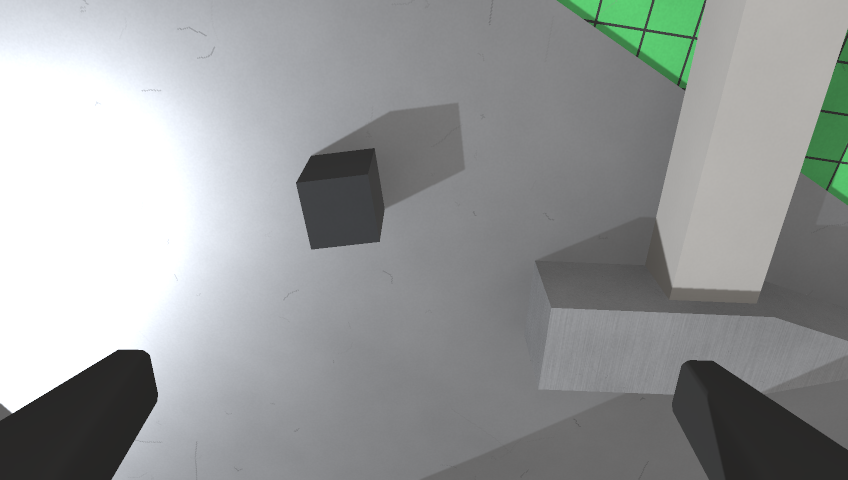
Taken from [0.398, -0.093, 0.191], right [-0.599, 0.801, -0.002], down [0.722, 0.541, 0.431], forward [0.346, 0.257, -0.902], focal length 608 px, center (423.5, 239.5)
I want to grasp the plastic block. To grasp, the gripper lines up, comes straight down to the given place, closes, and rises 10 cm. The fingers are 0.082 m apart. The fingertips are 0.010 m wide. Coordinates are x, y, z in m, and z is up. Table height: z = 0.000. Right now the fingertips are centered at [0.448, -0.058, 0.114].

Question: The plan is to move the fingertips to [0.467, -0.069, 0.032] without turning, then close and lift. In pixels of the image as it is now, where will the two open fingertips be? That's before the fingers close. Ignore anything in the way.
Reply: [205, 217] and [493, 223]

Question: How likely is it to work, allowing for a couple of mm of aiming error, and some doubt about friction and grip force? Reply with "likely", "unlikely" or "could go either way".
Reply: unlikely

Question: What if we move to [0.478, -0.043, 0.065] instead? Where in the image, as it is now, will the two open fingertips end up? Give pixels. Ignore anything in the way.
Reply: [231, 359] and [556, 365]

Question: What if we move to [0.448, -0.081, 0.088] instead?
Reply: [99, 226] and [539, 235]

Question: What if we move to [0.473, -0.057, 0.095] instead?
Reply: [138, 400] and [550, 408]
